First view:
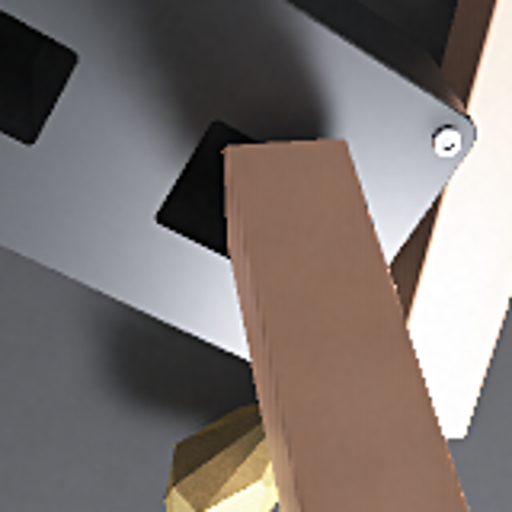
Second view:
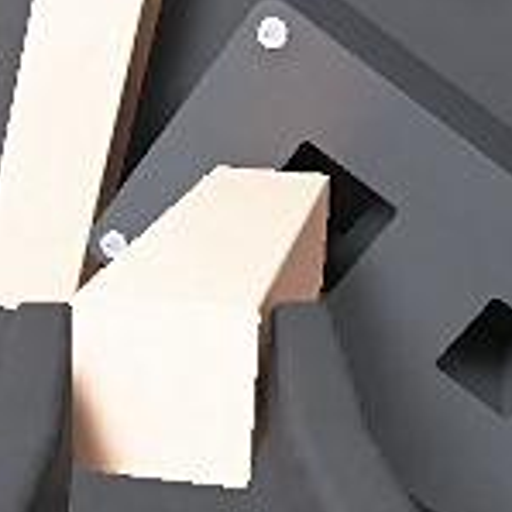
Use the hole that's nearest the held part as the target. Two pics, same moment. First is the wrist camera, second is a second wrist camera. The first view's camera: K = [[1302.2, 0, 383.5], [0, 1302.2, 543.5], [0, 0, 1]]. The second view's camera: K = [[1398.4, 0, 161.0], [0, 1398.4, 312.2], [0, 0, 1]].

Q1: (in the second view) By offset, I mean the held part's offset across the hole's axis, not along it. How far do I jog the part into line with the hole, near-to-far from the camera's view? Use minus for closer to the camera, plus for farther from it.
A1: -4.0 mm
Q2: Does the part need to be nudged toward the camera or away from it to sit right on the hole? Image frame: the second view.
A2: Toward it
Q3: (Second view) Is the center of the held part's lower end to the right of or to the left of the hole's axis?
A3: left
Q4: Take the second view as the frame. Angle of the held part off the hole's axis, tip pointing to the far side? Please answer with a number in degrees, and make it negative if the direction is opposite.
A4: 7
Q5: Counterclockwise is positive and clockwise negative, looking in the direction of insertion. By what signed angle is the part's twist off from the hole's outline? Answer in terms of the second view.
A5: +34°
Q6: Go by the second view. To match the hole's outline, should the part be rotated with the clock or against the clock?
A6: with
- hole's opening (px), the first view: [236, 198]
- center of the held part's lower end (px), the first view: [286, 196]
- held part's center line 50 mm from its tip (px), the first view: [333, 377]
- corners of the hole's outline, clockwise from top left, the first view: [214, 117], [320, 177], [256, 273], [152, 220]
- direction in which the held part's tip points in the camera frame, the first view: [-0.19, -0.73, 0.65]
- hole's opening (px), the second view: [316, 219]
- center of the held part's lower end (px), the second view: [268, 228]
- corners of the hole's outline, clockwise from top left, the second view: [305, 138], [400, 210], [327, 296], [234, 227]
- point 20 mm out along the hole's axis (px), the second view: [304, 253]
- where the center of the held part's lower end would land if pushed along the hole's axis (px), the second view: [270, 222]
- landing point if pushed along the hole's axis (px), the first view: [283, 187]
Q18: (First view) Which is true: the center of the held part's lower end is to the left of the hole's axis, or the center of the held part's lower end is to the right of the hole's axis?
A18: right
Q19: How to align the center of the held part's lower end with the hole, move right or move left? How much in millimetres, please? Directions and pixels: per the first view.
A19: left, 8.7 mm
